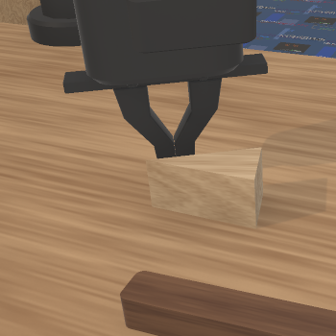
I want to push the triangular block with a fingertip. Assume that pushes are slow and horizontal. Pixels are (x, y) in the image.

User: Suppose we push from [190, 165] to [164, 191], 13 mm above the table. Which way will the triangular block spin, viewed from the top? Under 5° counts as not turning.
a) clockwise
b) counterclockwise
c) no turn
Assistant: b
